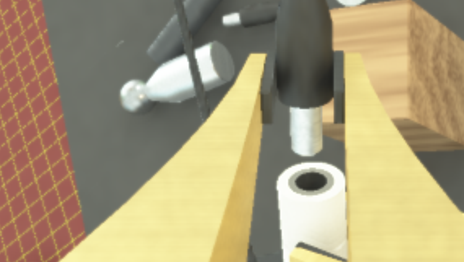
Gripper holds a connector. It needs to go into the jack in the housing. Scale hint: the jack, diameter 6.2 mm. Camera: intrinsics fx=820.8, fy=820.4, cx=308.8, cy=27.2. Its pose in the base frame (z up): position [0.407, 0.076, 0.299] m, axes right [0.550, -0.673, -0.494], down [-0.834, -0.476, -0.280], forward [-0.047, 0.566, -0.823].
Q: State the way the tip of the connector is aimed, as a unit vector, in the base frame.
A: [-0.77, -0.23, -0.59]
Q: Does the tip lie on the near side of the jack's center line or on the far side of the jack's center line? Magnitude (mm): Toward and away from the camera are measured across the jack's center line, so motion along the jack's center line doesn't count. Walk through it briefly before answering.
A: Tip at (307, 150), jack at (311, 181)
Gap along the axis ≈ 11.6 mm
Pushed straight in, it lands at (310, 204)
Its miss has a component of 22.7 px to the near side
Scale that way ≈ 3.23 px/mm
Offset = 22.7 / 3.23 = 7.0 mm
=> 7.0 mm to the near side
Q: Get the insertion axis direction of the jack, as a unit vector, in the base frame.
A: [-0.75, -0.23, -0.62]
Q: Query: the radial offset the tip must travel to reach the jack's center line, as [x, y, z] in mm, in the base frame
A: [2.2, 4.9, -4.5]
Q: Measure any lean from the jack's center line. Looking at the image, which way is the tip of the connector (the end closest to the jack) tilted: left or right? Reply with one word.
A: left
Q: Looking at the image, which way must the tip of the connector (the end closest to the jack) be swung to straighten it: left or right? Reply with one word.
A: right
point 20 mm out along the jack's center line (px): (305, 89)
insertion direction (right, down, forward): [0.05, 0.91, 0.42]
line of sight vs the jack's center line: 55°
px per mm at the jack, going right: 5.3
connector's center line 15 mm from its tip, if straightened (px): (302, 75)
